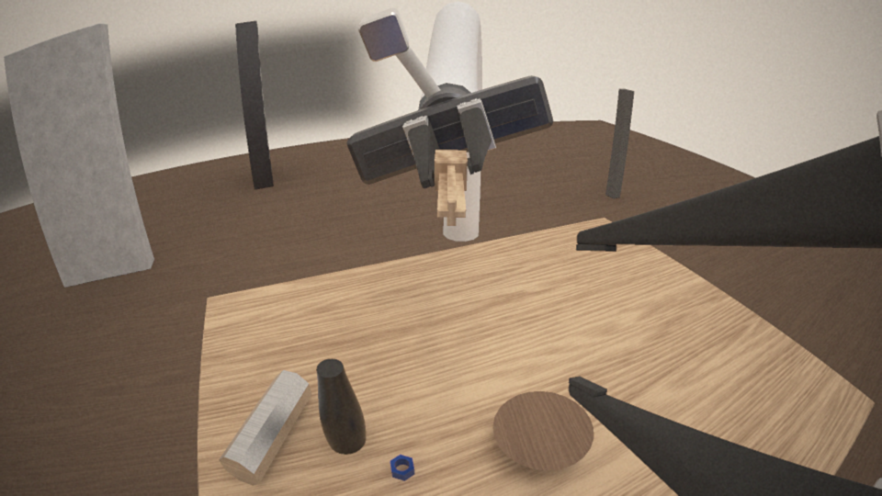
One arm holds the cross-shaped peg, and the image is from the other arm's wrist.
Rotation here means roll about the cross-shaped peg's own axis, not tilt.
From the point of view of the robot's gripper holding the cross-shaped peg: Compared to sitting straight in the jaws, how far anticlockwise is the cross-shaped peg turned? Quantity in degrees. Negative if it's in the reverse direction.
+19
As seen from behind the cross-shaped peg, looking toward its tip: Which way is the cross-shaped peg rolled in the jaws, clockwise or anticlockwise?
Anticlockwise
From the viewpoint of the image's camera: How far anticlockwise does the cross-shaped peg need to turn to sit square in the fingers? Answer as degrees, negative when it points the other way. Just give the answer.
+19
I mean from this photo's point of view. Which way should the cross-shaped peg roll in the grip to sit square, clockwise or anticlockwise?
Anticlockwise
